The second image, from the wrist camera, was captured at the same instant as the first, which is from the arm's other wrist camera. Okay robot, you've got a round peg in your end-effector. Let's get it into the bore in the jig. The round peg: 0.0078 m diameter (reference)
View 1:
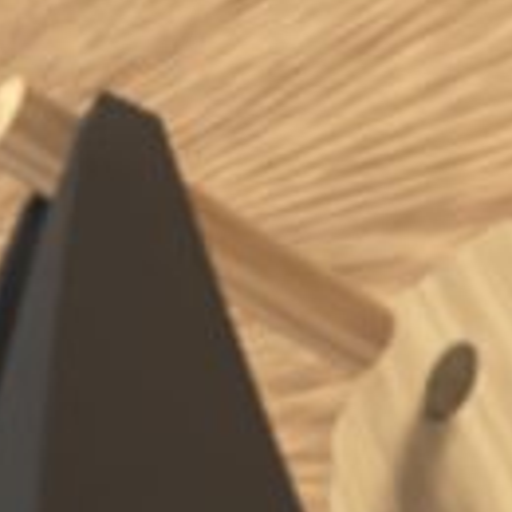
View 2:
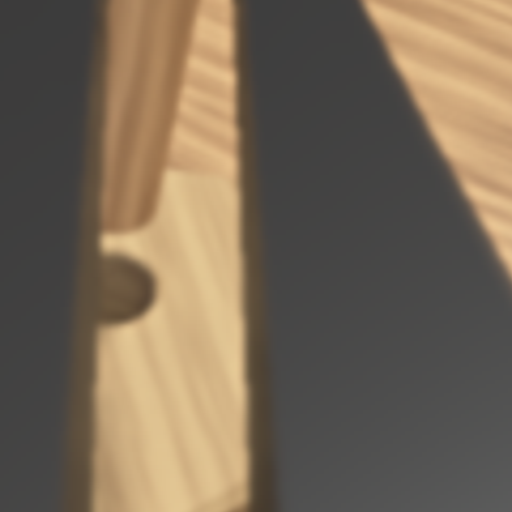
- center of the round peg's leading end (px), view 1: x=367, y=339
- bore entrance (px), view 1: x=448, y=381
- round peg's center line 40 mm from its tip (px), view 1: x=31, y=136
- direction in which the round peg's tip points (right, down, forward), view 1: [0.80, 0.45, 0.39]
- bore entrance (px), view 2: x=107, y=286
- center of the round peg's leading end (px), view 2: x=111, y=200
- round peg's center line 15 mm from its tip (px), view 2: x=135, y=65
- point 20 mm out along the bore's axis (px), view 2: x=112, y=119
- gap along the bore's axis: 11 mm
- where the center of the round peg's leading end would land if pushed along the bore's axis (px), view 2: x=109, y=285
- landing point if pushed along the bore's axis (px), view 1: x=448, y=379
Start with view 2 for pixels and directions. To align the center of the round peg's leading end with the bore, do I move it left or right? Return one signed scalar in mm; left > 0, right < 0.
0
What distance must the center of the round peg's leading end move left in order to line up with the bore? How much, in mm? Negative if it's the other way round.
0
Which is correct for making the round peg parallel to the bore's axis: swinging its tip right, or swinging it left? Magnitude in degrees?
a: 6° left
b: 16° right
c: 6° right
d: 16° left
c
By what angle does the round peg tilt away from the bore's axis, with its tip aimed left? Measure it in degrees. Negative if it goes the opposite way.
6
